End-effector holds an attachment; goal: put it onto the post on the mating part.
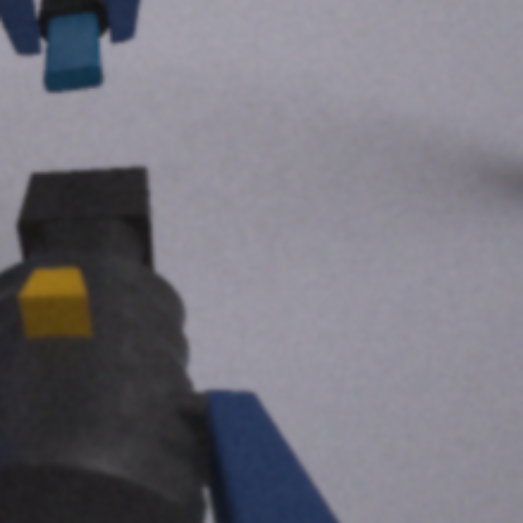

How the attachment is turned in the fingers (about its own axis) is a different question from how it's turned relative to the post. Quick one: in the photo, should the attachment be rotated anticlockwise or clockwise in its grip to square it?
It should be rotated clockwise in its grip.

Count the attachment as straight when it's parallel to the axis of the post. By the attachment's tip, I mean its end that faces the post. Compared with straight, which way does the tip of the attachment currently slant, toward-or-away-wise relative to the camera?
Away from the camera

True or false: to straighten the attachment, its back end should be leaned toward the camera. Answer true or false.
false

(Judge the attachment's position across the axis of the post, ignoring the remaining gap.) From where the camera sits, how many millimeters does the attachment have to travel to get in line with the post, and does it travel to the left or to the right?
2.8 mm, to the left

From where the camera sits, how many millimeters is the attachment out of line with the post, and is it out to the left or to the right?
2.8 mm, to the right

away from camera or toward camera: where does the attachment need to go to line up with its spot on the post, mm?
toward camera, 9.5 mm

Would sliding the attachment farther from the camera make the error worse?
Yes

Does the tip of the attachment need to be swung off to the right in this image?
No.

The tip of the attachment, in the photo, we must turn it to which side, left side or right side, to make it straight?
left
